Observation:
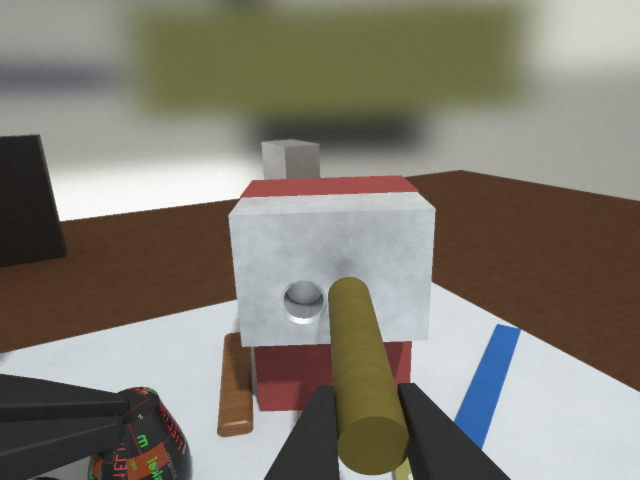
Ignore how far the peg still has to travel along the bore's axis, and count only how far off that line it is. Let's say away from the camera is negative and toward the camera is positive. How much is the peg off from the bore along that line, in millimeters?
+8.7 mm

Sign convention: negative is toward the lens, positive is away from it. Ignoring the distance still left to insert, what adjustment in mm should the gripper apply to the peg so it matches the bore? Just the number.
8.7

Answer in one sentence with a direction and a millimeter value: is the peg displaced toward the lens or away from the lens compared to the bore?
It is displaced 8.7 mm toward the lens.

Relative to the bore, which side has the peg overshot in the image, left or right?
Right
